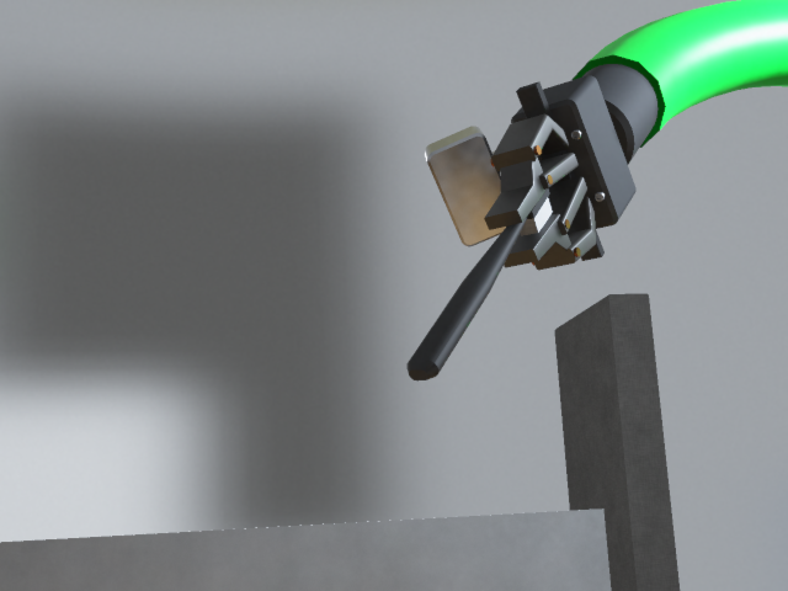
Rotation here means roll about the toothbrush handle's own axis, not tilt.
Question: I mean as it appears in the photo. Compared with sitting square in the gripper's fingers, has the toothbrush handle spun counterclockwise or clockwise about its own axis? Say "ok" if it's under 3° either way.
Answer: clockwise
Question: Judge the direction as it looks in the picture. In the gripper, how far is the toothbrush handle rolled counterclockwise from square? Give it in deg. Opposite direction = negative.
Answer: -7
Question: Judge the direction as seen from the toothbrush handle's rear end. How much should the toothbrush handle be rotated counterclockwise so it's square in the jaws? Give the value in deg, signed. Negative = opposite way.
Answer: -7
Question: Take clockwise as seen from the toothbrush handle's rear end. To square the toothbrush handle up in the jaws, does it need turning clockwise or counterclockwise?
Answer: clockwise
